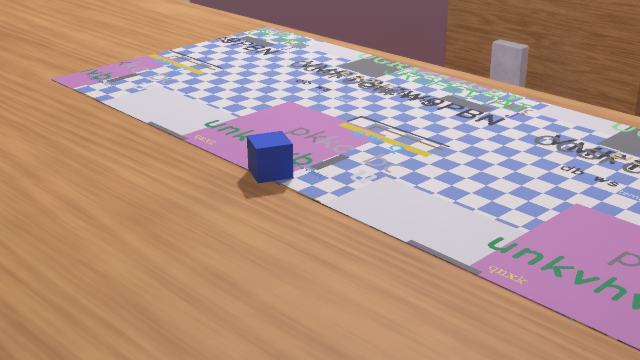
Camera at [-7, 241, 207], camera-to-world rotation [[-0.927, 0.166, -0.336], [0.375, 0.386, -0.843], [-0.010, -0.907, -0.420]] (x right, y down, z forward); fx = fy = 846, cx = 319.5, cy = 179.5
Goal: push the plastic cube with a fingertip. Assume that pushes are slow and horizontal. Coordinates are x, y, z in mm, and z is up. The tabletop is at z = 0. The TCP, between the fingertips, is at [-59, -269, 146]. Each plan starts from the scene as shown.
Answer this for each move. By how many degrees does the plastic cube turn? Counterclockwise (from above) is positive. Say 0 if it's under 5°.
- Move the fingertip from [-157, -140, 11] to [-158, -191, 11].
34
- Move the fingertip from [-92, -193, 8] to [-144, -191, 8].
22
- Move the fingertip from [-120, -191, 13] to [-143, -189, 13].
21
